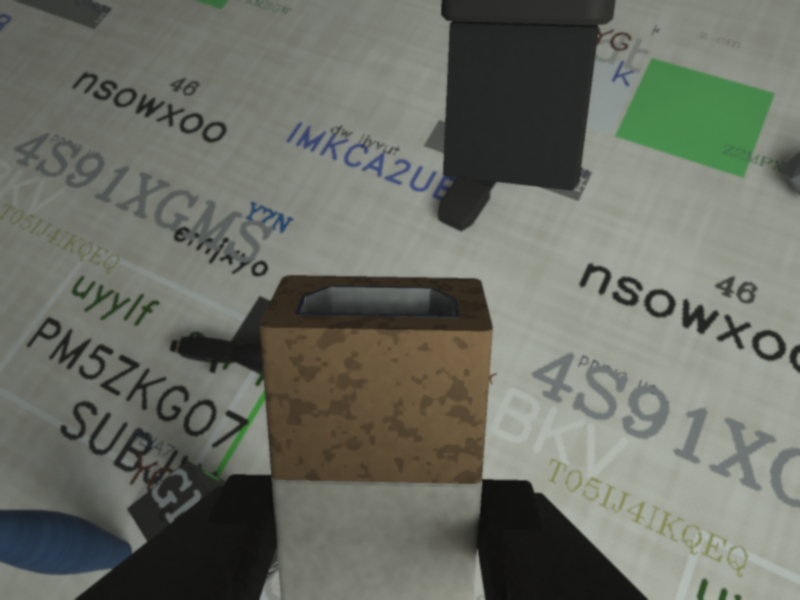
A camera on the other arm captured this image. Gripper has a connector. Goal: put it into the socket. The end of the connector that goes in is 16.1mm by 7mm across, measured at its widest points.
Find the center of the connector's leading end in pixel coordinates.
[512, 177]
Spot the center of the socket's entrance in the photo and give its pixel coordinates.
[378, 300]
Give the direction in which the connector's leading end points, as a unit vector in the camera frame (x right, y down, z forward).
[-0.02, 0.92, 0.40]
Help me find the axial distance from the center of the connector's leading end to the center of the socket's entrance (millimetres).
10.7 mm
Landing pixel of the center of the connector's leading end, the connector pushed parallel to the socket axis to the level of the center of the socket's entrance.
[506, 258]
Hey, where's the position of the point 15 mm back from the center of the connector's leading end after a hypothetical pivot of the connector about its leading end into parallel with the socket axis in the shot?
[522, 49]
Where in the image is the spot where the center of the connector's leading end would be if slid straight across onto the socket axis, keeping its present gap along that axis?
[378, 207]
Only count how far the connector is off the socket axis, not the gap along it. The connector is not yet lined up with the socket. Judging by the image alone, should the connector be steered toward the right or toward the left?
Toward the left
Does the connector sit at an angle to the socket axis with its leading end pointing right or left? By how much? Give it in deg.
left, 1°
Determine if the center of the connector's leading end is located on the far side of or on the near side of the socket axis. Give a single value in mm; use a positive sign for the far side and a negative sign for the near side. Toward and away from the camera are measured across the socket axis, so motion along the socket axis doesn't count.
15.7
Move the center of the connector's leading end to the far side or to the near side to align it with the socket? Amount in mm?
near side, 15.7 mm
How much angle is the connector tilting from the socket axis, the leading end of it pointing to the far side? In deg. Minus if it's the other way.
0
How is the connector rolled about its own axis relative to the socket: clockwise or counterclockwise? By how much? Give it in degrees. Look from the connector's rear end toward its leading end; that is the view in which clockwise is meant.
clockwise, 22°
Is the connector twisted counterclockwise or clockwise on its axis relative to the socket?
clockwise
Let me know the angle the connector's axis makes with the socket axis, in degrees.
1°
